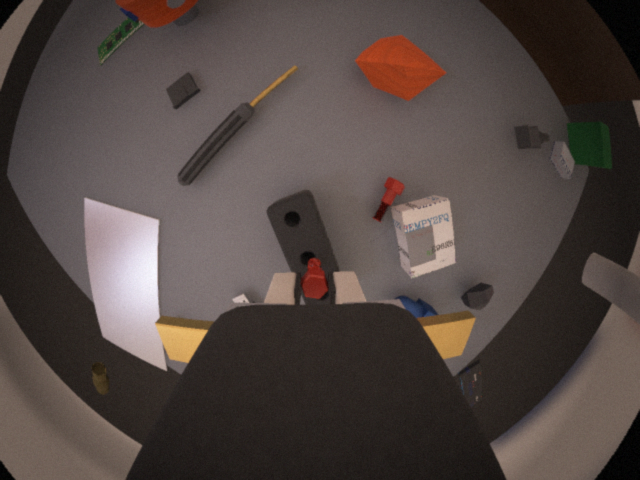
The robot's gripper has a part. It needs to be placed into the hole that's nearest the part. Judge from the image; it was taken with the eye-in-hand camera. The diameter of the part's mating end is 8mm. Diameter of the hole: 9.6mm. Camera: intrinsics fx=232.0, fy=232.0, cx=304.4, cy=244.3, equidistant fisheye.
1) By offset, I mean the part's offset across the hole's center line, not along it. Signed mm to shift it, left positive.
3.9 mm
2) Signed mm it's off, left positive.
-3.9 mm
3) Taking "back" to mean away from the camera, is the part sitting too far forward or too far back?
too far back
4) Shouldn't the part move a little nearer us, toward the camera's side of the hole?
Yes
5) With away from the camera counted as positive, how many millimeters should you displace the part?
-2.1 mm
